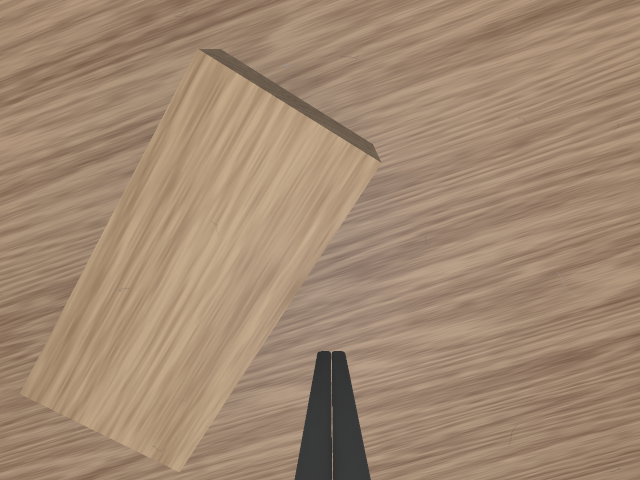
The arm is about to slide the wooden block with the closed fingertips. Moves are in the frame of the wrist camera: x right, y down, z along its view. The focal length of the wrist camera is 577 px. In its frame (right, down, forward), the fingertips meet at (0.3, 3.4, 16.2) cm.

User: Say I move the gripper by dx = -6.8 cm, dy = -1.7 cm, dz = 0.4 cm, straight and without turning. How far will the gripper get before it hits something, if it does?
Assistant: About 1.6 cm

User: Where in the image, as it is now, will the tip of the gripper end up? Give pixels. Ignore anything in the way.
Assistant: (93, 299)

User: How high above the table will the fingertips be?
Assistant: 1.7 cm

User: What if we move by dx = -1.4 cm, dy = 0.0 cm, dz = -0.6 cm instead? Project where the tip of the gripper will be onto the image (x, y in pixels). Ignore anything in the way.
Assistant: (278, 363)

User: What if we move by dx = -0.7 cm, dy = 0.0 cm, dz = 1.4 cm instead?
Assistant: (308, 350)
